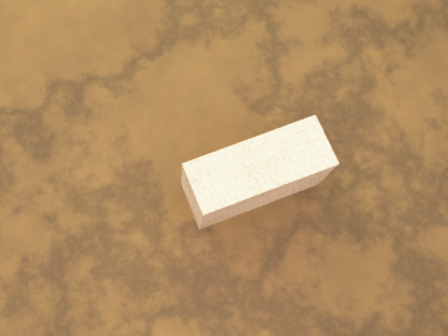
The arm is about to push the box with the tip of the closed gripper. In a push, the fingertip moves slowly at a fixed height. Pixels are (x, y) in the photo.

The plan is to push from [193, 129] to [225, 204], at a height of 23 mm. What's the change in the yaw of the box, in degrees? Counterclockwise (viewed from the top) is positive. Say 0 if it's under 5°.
39
